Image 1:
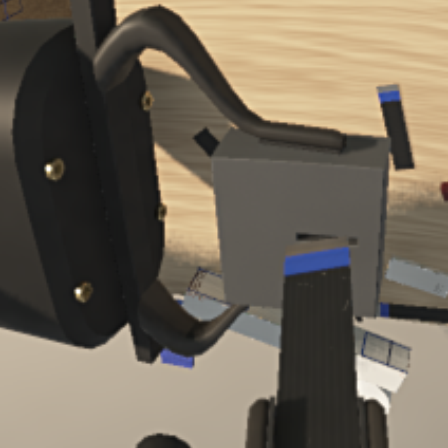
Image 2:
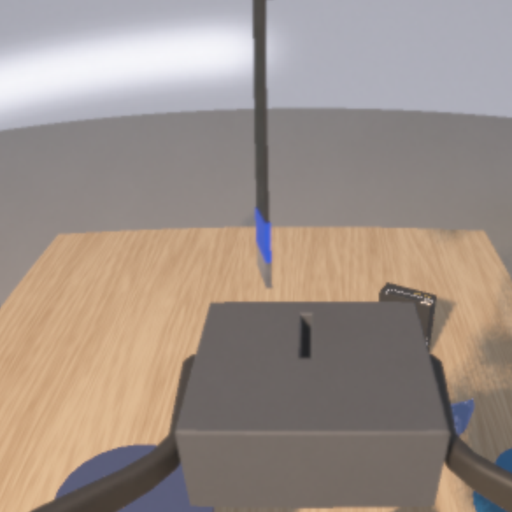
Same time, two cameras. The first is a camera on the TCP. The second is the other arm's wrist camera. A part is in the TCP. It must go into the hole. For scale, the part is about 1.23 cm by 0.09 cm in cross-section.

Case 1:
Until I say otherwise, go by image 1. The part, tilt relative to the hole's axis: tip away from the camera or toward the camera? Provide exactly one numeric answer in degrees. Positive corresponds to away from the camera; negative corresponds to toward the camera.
2
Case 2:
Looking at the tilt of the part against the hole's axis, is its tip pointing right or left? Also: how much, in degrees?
9° left
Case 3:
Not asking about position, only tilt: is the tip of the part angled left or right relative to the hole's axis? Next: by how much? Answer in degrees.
9° left
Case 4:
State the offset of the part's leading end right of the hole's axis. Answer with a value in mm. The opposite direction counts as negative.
-1.9
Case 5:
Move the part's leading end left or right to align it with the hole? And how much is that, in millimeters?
1.9 mm right
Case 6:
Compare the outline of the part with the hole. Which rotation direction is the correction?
Clockwise
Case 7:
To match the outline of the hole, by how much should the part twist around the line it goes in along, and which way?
Clockwise, 11°.
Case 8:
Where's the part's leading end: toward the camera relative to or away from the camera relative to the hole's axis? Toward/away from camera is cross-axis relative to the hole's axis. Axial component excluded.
toward
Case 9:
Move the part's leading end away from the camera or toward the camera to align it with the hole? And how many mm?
6.3 mm away
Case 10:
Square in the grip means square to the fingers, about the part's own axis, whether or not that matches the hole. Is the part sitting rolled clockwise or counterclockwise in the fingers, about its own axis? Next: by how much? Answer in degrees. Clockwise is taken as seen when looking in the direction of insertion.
11° counterclockwise
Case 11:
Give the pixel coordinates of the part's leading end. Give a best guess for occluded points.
[317, 242]
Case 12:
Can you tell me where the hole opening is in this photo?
[327, 240]
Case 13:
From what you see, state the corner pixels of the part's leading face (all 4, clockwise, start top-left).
[285, 246], [347, 235], [348, 239], [286, 249]
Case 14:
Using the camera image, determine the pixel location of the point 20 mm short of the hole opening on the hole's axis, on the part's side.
[311, 295]
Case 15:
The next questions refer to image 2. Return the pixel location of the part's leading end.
[264, 275]
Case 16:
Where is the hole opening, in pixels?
[306, 334]
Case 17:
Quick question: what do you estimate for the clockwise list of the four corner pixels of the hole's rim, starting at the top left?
[301, 314], [311, 314], [311, 357], [300, 357]
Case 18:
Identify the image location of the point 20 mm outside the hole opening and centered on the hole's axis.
[305, 225]
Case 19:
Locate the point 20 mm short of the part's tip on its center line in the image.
[260, 150]
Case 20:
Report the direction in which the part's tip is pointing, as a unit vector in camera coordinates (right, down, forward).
[0.00, 0.89, 0.45]
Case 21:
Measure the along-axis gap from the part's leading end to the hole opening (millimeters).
11.5
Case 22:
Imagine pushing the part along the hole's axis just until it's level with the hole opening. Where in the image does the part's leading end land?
[267, 335]
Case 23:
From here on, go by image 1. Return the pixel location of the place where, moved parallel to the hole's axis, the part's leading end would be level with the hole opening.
[326, 213]
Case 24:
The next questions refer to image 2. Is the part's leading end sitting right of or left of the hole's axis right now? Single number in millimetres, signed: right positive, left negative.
-6.6
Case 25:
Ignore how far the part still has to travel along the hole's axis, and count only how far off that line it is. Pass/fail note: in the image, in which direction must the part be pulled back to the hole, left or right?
Right
